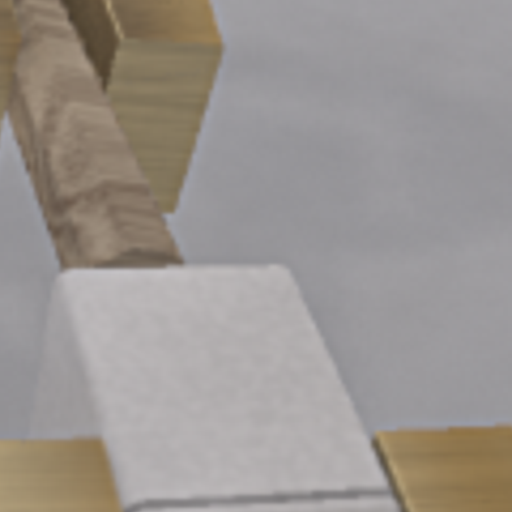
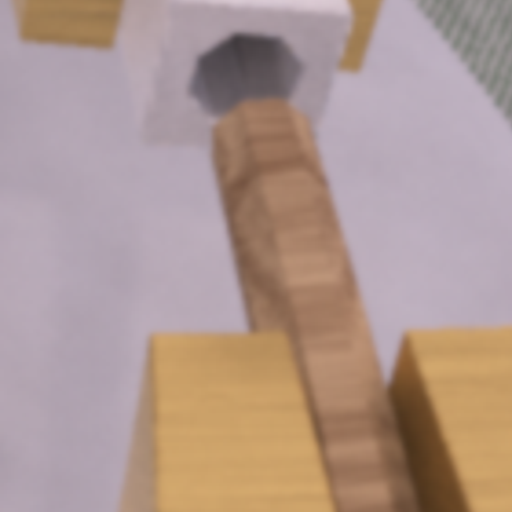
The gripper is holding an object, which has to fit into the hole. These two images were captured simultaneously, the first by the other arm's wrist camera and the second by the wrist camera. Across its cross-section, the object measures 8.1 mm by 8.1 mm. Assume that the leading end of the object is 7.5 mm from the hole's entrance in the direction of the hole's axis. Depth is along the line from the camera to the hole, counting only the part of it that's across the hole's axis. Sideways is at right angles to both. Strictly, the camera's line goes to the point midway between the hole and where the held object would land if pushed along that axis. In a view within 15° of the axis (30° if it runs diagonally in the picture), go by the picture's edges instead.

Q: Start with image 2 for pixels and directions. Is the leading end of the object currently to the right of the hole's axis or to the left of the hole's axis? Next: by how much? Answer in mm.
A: 0.2 mm left
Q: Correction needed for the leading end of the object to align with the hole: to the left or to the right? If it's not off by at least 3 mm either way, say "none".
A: none
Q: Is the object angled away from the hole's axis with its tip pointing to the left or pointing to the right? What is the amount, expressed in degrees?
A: 0 degrees
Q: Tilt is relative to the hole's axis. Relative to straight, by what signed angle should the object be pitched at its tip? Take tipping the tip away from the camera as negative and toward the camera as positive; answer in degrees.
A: -2°
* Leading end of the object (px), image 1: [135, 295]
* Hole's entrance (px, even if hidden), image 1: [156, 361]
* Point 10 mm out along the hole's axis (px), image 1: [125, 274]
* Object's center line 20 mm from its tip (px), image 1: [76, 151]
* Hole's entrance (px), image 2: [245, 80]
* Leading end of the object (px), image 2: [259, 136]
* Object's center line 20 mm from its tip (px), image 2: [305, 316]
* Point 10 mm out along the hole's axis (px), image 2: [266, 156]
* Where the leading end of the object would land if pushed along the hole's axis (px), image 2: [243, 80]
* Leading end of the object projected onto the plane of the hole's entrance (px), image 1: [158, 361]
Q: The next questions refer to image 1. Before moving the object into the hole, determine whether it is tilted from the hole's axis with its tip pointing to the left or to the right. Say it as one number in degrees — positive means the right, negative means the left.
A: 1
